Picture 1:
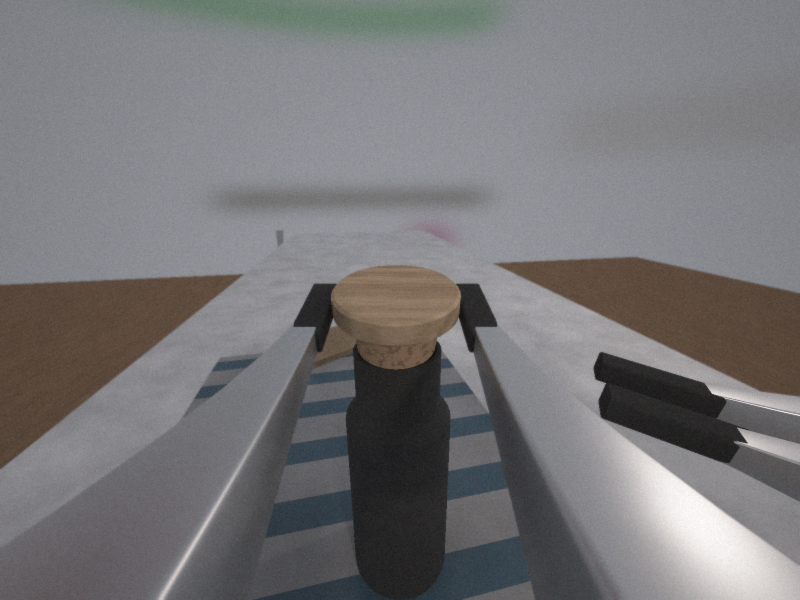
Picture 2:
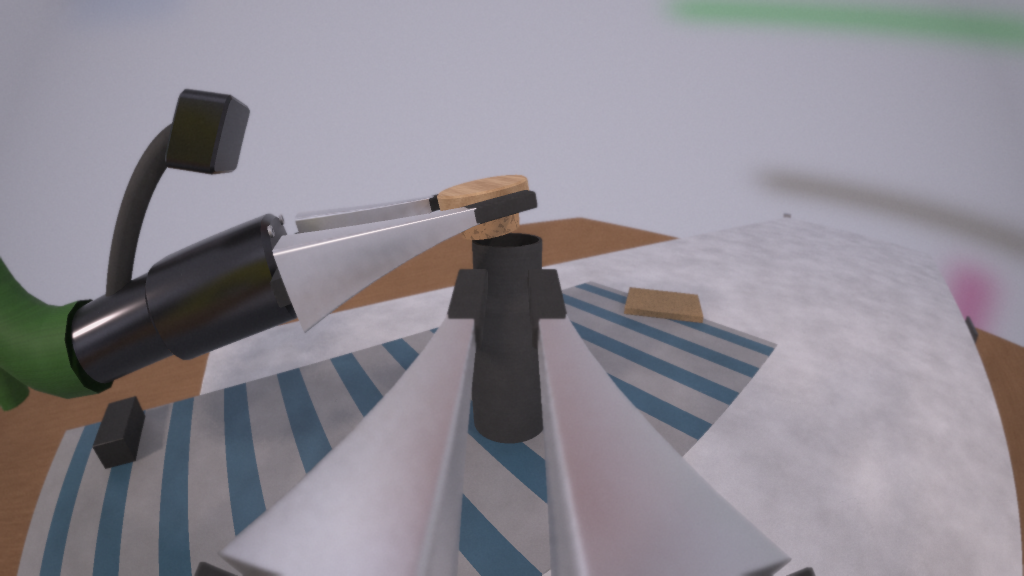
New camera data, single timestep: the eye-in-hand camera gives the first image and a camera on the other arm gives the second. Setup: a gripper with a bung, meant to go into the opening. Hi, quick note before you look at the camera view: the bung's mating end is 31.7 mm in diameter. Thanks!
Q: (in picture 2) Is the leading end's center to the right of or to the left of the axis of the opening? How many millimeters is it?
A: 8.1 mm left
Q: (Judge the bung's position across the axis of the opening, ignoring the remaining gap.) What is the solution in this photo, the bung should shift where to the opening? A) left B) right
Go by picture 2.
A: B
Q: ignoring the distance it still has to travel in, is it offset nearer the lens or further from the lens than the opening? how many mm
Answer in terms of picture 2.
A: nearer the lens, 3.4 mm
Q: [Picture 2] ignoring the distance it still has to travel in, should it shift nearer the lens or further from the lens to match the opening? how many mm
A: further from the lens, 3.4 mm
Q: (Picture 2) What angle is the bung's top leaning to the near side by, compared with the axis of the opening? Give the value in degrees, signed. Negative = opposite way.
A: +5
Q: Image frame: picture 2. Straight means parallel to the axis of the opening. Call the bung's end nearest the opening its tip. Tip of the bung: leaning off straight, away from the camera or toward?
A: Away
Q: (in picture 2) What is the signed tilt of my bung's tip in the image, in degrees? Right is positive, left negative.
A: 10°
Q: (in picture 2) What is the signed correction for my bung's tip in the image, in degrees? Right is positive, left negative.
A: -10°
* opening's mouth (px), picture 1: (397, 347)
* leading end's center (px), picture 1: (396, 343)
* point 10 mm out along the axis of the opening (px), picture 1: (396, 324)
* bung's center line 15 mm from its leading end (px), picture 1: (396, 309)
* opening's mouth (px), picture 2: (507, 239)
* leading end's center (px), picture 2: (490, 229)
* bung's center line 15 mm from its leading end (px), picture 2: (484, 200)
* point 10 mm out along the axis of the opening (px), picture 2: (506, 220)
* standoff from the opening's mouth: 5.8 mm
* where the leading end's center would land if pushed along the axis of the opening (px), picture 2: (491, 241)
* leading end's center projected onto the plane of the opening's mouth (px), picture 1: (396, 357)
